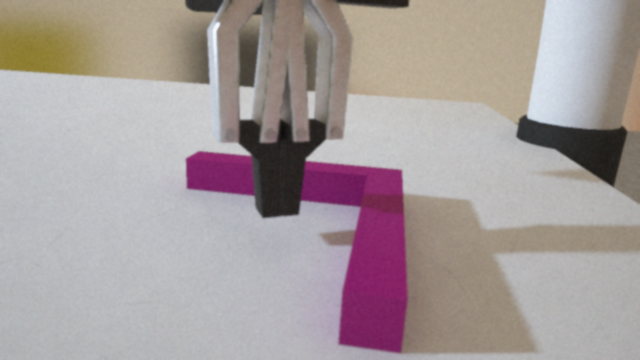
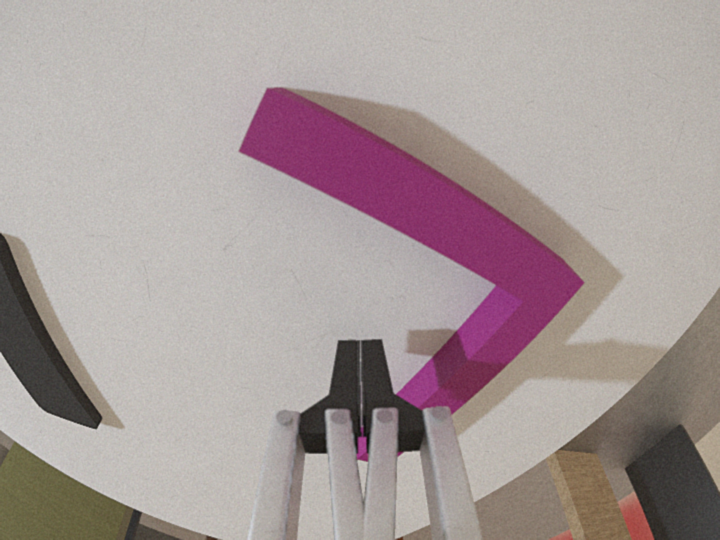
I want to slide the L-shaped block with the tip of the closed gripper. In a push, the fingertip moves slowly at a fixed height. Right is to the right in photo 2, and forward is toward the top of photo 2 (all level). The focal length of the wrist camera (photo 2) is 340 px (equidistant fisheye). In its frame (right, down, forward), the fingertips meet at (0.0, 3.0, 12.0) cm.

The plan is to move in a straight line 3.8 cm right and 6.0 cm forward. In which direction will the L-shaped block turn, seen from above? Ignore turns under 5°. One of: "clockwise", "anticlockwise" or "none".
clockwise

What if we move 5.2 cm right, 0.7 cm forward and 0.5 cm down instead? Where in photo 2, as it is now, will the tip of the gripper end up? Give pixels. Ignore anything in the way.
(497, 325)

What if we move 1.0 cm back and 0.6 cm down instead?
(360, 358)

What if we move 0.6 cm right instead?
(377, 352)

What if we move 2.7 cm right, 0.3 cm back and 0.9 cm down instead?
(429, 339)
